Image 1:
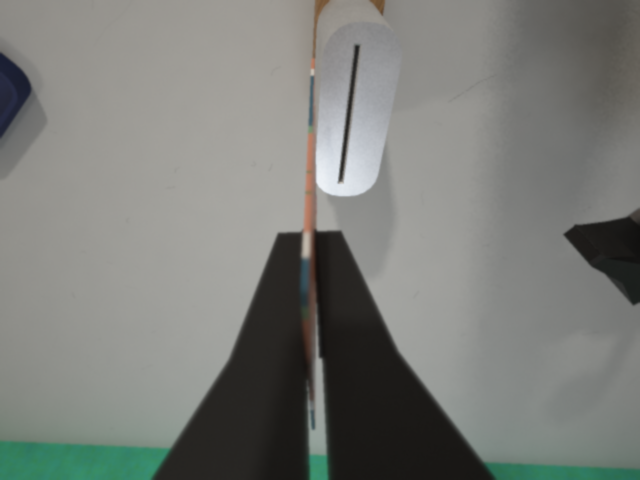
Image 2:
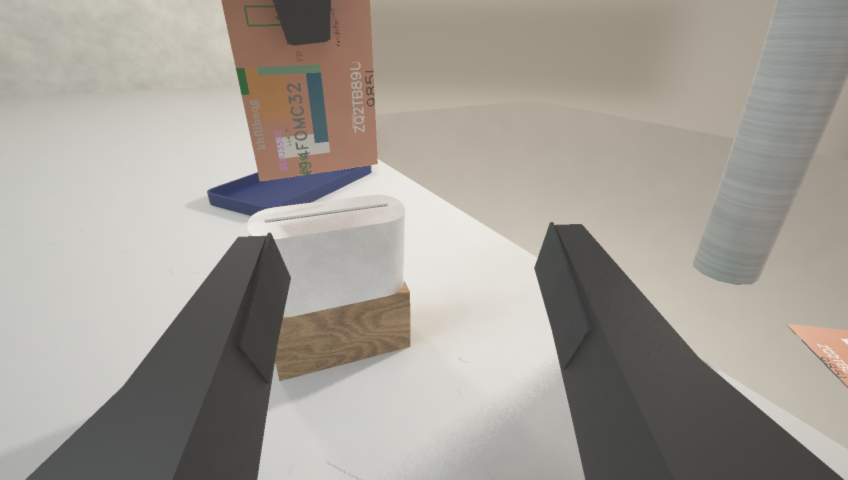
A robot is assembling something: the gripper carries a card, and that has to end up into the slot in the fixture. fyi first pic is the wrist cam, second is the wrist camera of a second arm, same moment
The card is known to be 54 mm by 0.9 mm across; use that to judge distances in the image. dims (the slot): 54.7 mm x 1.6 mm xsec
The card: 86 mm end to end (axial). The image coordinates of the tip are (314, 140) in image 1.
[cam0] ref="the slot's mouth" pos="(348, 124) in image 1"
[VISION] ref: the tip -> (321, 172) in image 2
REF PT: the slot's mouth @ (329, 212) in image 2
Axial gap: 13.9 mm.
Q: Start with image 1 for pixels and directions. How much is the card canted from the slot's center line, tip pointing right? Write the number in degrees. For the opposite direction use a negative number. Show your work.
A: Tip at (314, 140)
50 mm back along its center line: (312, 240)
If it were straight, that would be at (321, 238)
The difference has a component of 9.3 px left
At about 3.95 px/mm, that's 9.3 / 3.95 = 2.4 mm
Its tail end leans asin(2.4 / 50) = 3° that way, so its tip points right
=> 3
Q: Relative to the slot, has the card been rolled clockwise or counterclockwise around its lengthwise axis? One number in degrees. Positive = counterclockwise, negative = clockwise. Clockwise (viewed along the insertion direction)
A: 4
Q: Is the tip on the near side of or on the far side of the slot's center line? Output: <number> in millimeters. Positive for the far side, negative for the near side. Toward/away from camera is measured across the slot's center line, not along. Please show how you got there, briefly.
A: Image 1: tip at (314, 140), slot at (348, 124)
Image 2: tip at (321, 172), slot at (329, 212)
Let g be the gap along the axis, d the offset away from image 1's camera, and s the offset to the right in image 1
s ≈ -13.1 mm
In image 1 it looks 2.2 mm out along the axis: 0.45 g + 0.89 d + 0.09 s = 2.2
In image 2 it looks 18.6 mm out along the axis: 0.87 g - 0.17 d - 0.46 s = 18.6
Solving: g = 13.8 mm, d = -3.2 mm
=> -3.2
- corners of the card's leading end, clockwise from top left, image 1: (311, 63), (314, 62), (316, 197), (314, 197)
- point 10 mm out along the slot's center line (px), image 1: (350, 136)
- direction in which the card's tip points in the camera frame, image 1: [0.00, -0.71, 0.71]
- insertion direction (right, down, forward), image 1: [-0.05, -0.70, 0.71]
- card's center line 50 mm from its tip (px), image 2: (306, 52)
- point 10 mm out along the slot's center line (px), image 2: (327, 192)
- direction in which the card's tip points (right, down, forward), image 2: [-0.01, 0.86, 0.52]
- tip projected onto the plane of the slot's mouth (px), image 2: (324, 199)
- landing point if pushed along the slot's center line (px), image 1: (313, 122)
